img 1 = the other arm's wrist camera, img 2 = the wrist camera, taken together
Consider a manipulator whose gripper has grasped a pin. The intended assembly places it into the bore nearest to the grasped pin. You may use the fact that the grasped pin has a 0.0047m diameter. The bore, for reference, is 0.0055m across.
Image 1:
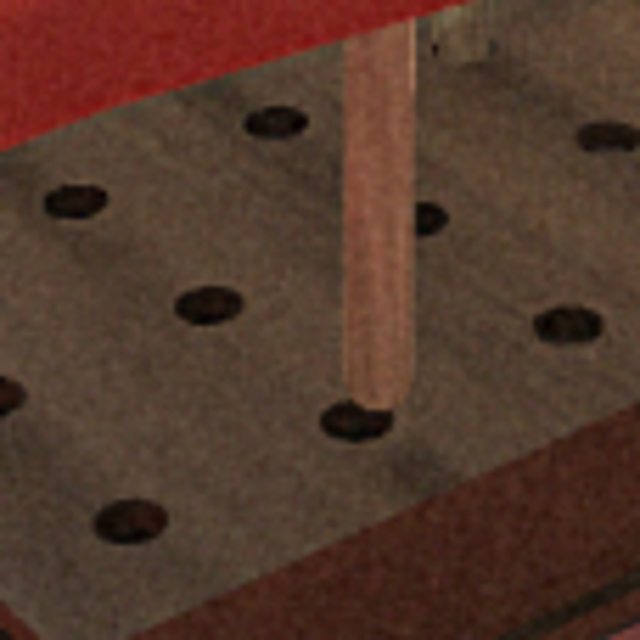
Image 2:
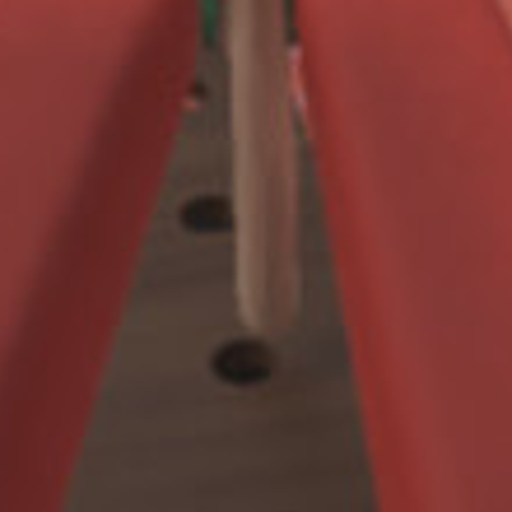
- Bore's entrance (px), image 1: (357, 420)
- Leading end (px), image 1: (378, 404)
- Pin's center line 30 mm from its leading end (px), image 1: (379, 42)
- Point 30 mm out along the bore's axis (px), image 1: (337, 63)
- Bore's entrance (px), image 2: (244, 361)
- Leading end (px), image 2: (268, 330)
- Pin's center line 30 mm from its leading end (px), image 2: (261, 4)
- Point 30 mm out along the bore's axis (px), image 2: (227, 47)
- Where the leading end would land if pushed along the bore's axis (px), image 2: (269, 353)
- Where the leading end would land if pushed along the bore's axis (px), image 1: (380, 431)
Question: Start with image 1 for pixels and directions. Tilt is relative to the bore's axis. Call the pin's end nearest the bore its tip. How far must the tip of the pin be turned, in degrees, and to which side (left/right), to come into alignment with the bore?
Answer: 3 degrees, right
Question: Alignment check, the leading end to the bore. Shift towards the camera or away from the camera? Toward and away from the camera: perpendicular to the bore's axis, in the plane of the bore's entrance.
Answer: Away
